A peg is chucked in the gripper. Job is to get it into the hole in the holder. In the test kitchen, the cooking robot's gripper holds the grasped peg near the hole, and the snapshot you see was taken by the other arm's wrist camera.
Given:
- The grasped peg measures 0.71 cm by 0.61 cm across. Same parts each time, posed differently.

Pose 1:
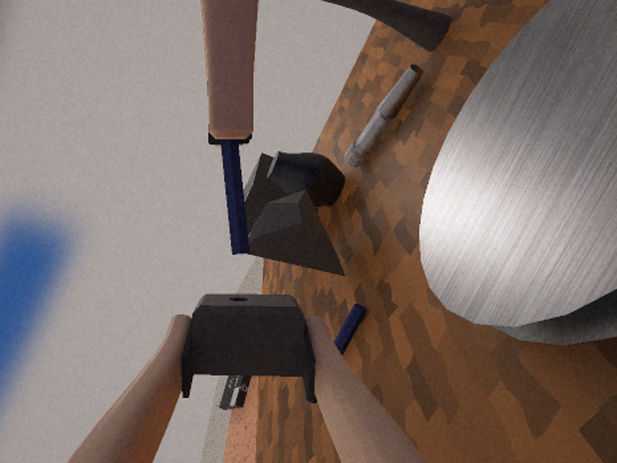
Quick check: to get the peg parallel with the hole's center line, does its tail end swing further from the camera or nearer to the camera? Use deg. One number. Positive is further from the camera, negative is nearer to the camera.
-4
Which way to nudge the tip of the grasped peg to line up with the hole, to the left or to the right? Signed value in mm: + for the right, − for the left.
-0.9
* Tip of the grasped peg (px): (241, 253)
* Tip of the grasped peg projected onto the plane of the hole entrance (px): (240, 301)
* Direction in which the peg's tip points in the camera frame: [0.10, 0.99, -0.01]

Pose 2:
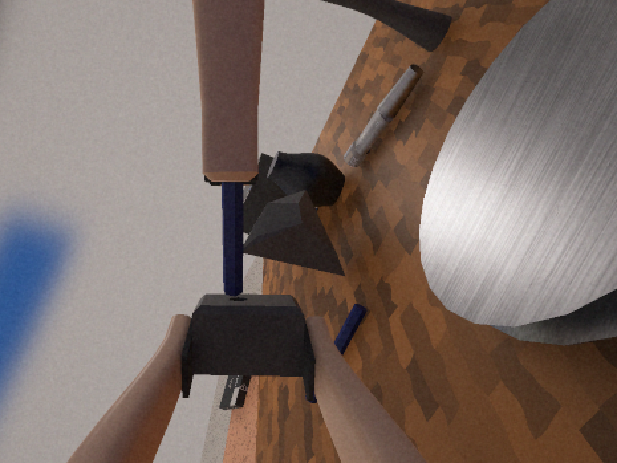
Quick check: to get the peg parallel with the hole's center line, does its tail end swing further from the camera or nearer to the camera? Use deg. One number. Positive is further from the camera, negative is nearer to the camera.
26
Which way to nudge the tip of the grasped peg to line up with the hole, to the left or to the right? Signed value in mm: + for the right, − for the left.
1.8
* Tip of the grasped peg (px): (233, 290)
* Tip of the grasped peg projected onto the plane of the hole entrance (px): (233, 303)
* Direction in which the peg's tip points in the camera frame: [0.01, 0.87, 0.49]

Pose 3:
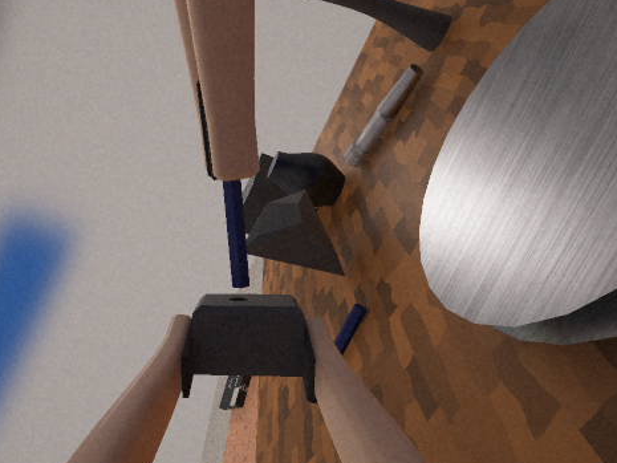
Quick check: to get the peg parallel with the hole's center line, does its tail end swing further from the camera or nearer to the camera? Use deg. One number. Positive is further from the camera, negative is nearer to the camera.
9
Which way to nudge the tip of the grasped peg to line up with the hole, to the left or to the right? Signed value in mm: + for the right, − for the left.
-1.0
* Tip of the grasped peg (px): (241, 285)
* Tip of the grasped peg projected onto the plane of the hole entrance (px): (241, 298)
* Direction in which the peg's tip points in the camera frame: [0.09, 0.97, 0.21]

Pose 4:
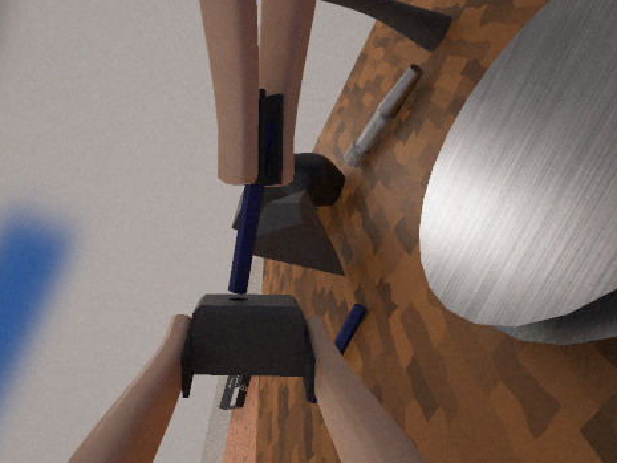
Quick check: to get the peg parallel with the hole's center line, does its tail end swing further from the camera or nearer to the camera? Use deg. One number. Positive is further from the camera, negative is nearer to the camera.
3
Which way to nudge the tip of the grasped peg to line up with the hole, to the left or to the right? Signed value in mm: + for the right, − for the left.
0.3
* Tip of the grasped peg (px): (237, 291)
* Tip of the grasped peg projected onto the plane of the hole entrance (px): (237, 297)
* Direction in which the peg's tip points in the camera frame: [-0.16, 0.98, 0.11]

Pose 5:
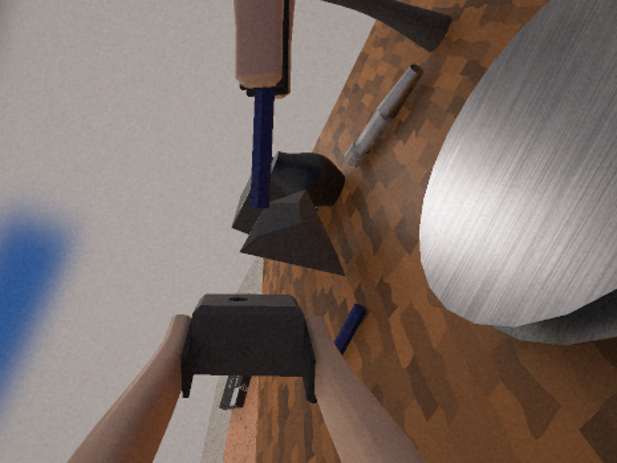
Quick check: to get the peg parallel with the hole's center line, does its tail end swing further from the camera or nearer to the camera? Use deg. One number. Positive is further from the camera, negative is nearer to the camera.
5
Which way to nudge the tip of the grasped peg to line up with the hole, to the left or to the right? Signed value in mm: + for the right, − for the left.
-7.5
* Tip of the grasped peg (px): (259, 207)
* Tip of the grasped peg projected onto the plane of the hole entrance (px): (259, 299)
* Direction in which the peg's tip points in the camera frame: [-0.03, 0.99, 0.15]

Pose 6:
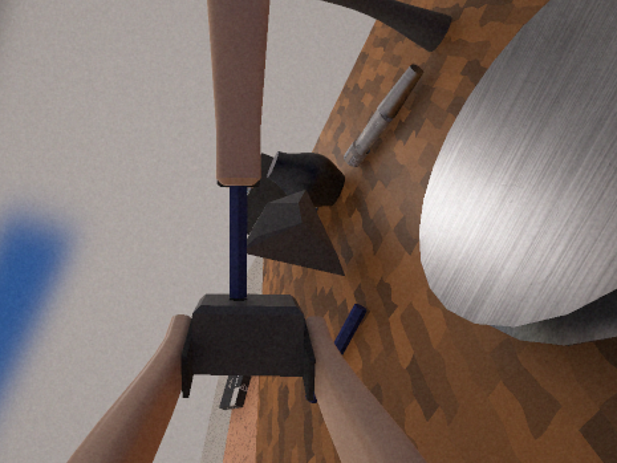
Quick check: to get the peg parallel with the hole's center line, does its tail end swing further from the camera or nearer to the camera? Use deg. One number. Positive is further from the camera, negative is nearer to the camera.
0
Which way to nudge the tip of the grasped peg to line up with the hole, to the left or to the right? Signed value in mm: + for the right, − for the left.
0.0
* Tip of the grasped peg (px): (238, 296)
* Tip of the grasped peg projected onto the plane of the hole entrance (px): (238, 299)
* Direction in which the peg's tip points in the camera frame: [0.00, 1.00, 0.05]

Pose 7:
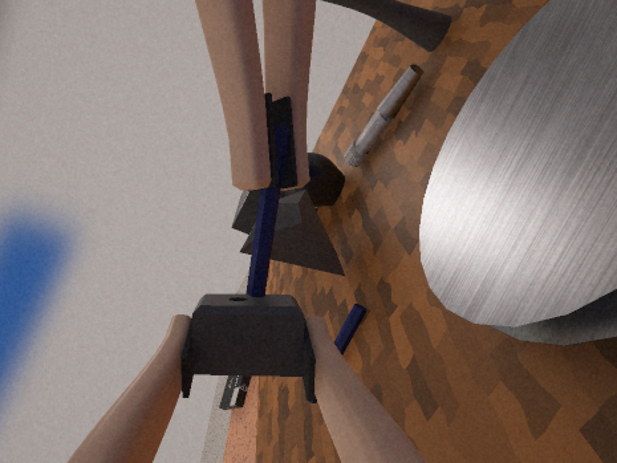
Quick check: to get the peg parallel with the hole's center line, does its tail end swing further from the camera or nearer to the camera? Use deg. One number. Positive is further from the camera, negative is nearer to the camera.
5
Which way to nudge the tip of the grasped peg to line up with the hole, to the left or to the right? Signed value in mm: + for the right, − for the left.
-6.2
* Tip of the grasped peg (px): (255, 294)
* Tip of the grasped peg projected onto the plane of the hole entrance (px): (255, 296)
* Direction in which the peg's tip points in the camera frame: [-0.13, 0.98, 0.15]

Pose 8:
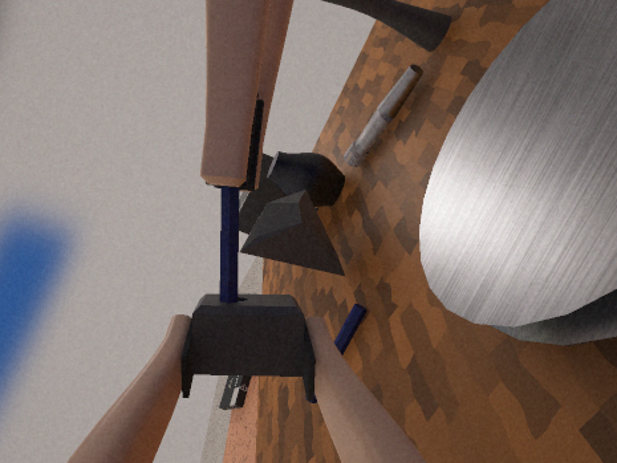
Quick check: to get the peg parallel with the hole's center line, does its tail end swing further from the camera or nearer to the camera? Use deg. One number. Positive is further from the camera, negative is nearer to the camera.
-1
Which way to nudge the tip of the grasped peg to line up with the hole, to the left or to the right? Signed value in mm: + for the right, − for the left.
3.3
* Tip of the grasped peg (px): (228, 301)
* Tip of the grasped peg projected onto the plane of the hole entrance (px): (228, 301)
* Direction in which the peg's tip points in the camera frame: [-0.01, 1.00, 0.04]
